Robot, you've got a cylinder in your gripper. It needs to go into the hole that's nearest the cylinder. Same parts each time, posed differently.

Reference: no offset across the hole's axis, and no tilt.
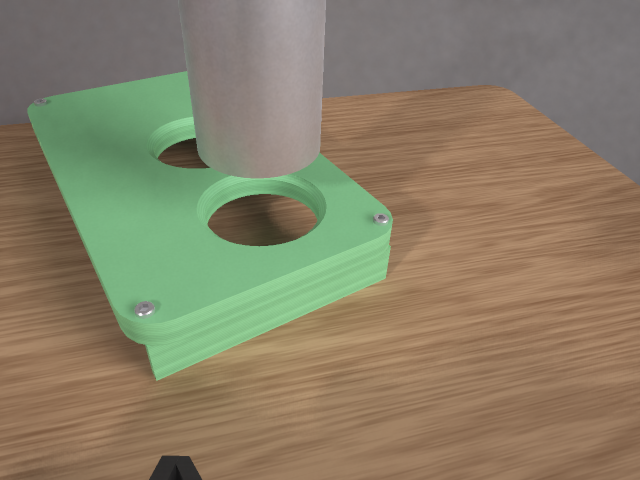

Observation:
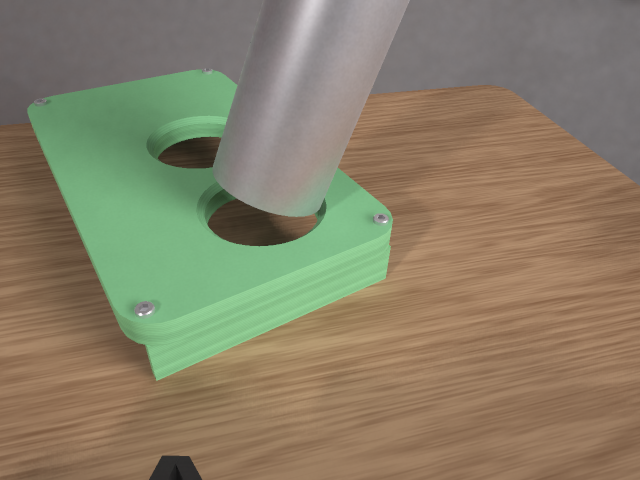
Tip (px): (268, 184)
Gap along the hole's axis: 5.9 mm
